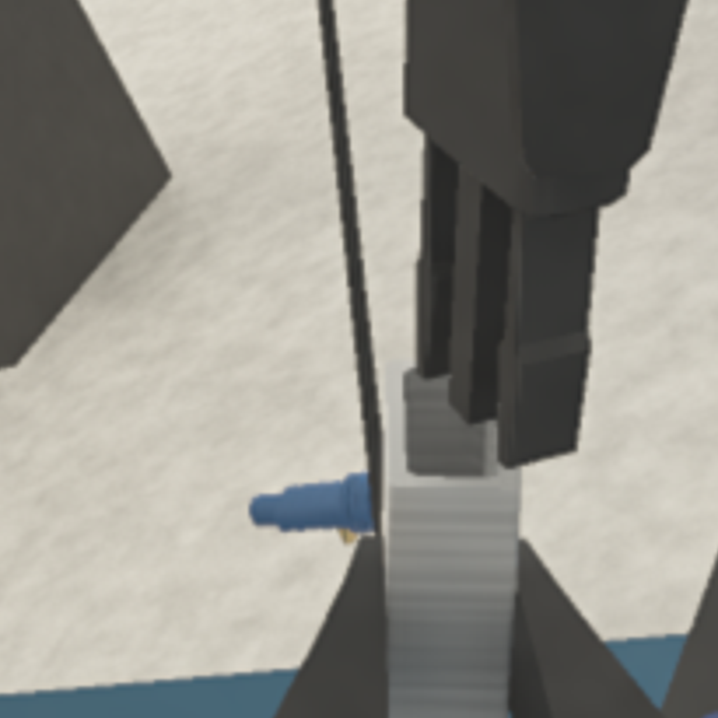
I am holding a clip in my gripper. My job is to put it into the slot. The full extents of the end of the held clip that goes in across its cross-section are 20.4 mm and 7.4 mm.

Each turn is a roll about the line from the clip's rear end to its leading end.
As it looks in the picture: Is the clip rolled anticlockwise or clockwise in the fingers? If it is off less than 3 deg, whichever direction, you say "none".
Anticlockwise
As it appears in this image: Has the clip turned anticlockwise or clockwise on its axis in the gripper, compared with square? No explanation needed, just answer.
Anticlockwise
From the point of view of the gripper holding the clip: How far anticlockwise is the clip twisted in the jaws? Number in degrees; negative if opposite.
11
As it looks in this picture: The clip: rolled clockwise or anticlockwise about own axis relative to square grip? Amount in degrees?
11 deg anticlockwise
